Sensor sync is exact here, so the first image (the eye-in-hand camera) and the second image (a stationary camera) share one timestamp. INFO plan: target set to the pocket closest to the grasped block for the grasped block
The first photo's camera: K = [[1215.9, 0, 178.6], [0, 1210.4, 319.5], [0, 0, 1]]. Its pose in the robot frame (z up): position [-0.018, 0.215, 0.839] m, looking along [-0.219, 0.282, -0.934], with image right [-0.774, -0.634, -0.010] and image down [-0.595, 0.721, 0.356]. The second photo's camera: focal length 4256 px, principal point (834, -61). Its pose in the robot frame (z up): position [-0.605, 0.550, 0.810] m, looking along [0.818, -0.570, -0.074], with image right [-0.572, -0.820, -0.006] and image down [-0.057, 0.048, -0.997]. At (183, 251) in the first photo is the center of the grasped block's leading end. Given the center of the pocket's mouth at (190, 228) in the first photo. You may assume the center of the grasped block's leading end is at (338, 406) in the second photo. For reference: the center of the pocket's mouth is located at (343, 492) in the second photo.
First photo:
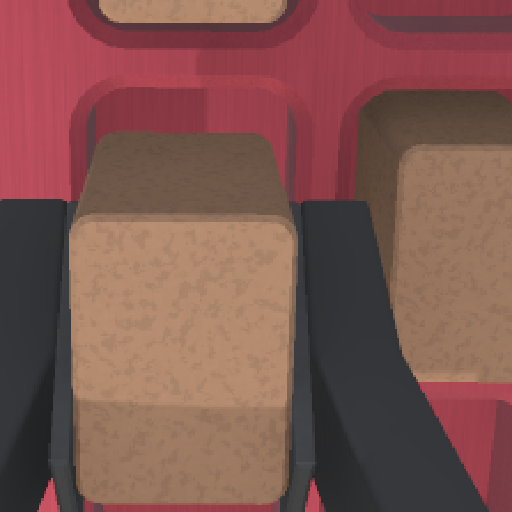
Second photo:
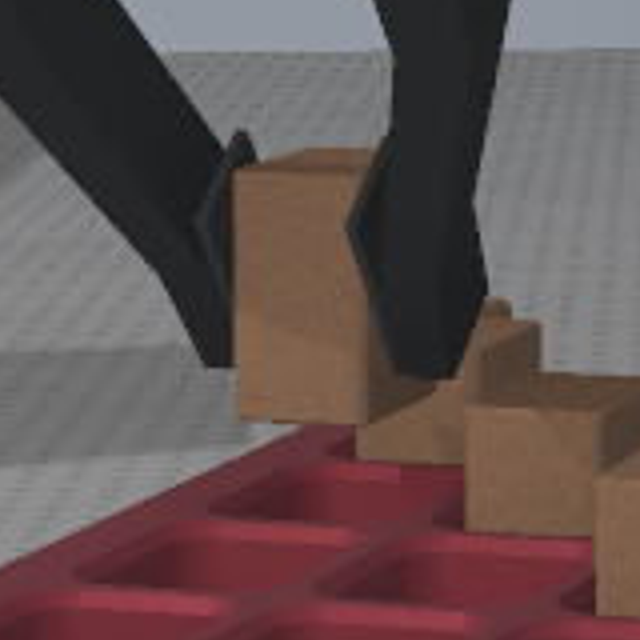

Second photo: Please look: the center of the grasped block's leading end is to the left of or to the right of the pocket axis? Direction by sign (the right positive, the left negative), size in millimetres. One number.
-0.6

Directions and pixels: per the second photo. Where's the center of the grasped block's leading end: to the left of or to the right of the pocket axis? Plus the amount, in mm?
Left, 0.6 mm

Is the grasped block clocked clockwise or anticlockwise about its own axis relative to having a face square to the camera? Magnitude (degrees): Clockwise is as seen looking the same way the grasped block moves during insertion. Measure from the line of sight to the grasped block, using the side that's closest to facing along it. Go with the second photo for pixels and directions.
Clockwise, 23°

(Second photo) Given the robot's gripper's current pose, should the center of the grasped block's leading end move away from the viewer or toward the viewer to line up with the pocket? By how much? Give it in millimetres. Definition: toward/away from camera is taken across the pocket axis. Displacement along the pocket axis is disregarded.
Toward, 1.0 mm

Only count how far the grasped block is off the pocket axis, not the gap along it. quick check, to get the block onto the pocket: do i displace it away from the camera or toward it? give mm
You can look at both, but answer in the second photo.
toward the camera, 1.0 mm
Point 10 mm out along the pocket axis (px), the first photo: (190, 250)
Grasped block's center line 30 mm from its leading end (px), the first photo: (182, 341)
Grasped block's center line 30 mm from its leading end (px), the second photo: (335, 207)
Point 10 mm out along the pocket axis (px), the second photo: (342, 425)
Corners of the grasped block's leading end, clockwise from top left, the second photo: (235, 420), (314, 386), (437, 392), (363, 427)
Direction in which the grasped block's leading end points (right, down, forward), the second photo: [0.00, 1.00, 0.08]
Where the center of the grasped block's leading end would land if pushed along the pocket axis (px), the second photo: (339, 490)
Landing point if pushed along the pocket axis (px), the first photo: (184, 223)
